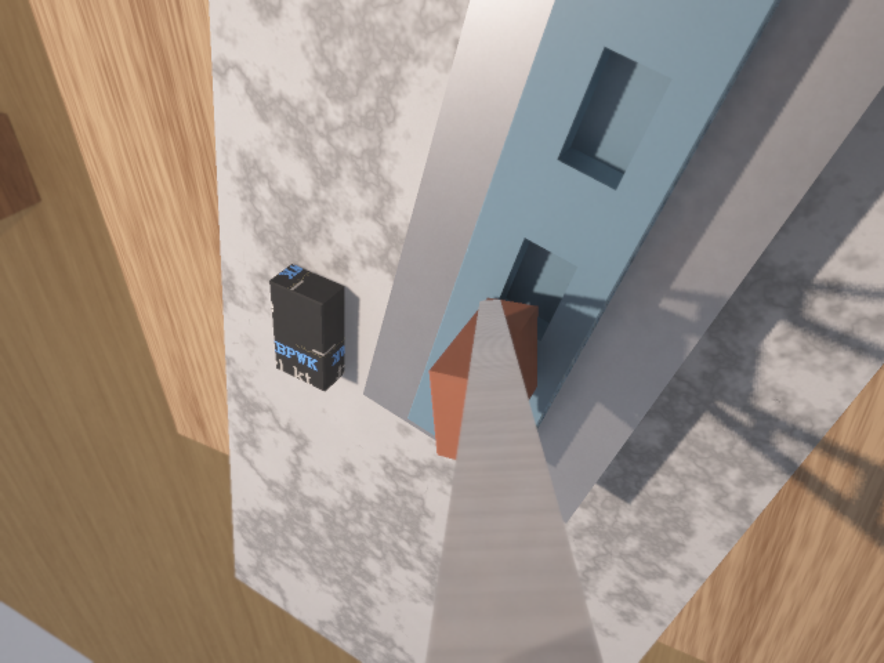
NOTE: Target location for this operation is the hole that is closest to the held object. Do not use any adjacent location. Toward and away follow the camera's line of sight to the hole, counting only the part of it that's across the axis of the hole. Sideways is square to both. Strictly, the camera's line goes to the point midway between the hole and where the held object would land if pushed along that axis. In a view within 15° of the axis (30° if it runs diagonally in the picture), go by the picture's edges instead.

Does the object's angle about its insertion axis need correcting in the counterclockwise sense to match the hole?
No.
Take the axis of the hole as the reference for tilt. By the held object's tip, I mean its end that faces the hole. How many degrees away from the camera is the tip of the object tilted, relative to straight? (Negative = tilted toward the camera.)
4°
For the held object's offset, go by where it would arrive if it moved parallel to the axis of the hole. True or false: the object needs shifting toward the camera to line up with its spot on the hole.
True
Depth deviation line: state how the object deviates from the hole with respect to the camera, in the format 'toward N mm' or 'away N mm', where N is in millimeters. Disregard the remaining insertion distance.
away 15 mm
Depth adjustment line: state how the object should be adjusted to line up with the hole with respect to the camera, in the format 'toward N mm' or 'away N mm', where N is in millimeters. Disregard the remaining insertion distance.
toward 15 mm
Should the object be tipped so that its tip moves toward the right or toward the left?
Its tip should move toward the right.
